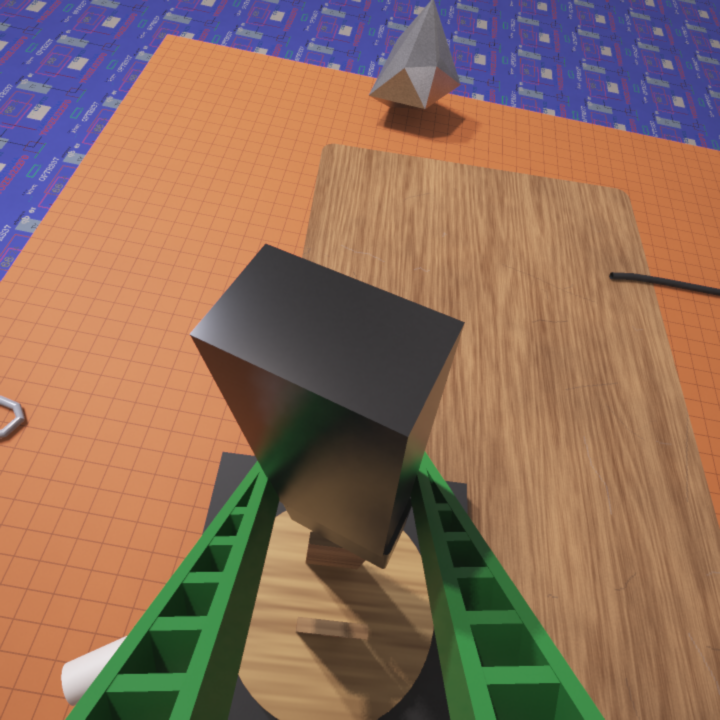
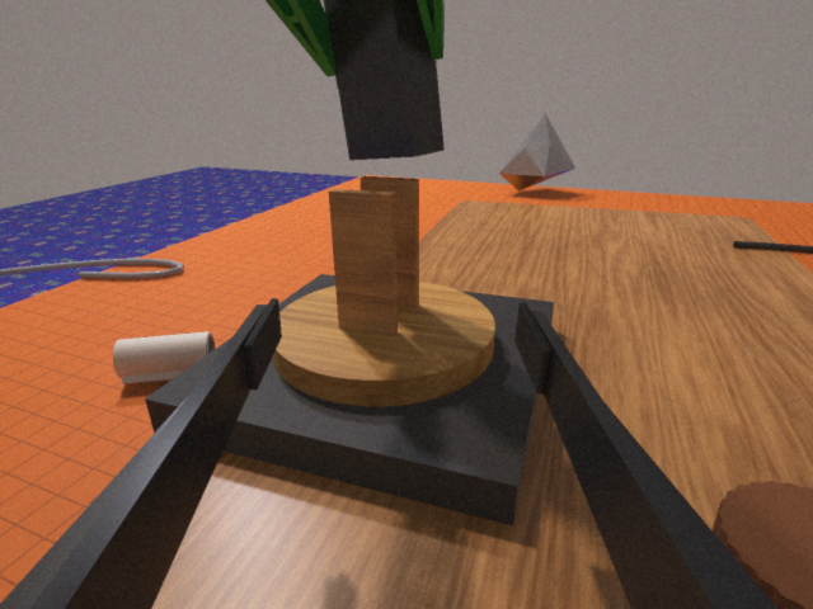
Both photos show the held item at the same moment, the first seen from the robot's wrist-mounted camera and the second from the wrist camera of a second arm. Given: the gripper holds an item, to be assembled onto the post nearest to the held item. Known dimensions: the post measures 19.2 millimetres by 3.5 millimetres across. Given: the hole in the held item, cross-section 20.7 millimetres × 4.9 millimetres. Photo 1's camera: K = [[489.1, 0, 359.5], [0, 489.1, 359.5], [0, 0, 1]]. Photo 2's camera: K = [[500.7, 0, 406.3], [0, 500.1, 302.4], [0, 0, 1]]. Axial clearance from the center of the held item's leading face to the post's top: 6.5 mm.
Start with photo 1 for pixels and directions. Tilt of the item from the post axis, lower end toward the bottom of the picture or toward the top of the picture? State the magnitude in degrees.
Down, 2°

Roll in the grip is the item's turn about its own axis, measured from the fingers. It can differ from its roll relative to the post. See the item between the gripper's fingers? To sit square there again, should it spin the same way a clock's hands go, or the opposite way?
It should spin the opposite way to a clock's hands, by 28°.

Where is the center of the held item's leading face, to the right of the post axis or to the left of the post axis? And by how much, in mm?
Right, 1.0 mm

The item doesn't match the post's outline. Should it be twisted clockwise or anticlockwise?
anticlockwise

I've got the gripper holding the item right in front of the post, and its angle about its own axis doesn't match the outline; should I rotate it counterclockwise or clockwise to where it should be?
Rotate it 22° counterclockwise.

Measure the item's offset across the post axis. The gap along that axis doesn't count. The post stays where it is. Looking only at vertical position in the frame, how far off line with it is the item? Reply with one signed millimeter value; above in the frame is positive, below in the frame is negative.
+4.9 mm

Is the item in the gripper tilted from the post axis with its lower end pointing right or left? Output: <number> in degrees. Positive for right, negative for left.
7

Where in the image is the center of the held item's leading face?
[347, 519]

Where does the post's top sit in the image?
[342, 541]

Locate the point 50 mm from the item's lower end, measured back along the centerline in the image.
[341, 460]

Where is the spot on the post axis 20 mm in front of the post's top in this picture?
[349, 528]

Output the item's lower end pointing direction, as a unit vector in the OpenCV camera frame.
[0.00, 0.51, 0.86]

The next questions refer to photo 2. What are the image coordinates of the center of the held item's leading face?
[395, 155]

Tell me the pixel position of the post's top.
[389, 178]

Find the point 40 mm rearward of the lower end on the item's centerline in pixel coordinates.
[378, 17]

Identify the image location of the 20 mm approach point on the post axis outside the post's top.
[387, 112]

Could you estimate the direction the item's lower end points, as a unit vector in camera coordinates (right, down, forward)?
[0.12, 0.93, 0.35]

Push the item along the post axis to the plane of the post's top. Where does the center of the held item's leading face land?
[395, 175]

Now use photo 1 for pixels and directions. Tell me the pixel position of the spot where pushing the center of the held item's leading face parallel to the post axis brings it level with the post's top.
[345, 524]

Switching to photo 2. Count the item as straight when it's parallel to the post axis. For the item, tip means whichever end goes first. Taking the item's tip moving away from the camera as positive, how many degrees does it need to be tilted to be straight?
4°

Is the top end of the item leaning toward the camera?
No
